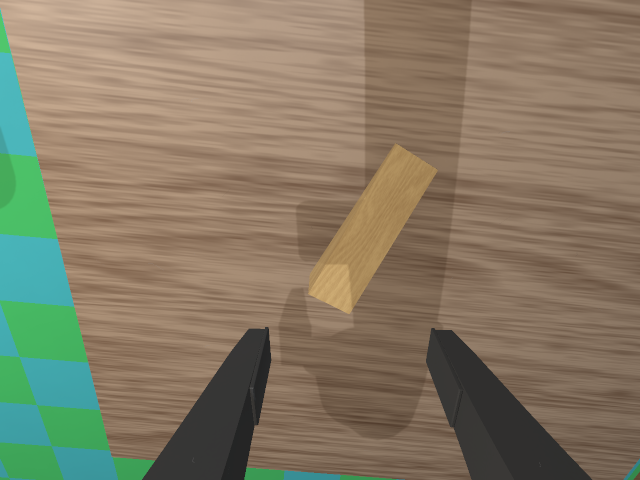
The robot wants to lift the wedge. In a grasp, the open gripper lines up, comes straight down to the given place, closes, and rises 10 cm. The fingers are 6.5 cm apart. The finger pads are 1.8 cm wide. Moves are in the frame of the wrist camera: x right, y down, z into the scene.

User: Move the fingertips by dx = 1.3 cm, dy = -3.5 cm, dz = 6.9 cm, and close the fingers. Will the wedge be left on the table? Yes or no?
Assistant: Yes

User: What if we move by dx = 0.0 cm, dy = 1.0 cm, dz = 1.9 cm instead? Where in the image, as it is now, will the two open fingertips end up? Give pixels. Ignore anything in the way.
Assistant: [276, 352] and [415, 353]

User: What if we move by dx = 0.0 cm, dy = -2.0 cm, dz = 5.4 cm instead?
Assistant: [284, 280] and [397, 280]

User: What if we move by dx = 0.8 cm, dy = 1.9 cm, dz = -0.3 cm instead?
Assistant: [289, 392] and [450, 393]

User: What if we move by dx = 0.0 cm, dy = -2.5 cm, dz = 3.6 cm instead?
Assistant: [280, 274] and [405, 274]

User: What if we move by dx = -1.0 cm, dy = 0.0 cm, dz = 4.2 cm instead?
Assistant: [263, 319] and [383, 320]

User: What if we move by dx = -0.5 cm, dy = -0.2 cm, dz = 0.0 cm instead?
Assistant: [258, 339] and [416, 340]

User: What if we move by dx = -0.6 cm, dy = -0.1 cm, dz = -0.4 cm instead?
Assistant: [254, 344] and [416, 345]

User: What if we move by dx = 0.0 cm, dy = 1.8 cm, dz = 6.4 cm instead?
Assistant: [286, 339] and [393, 340]
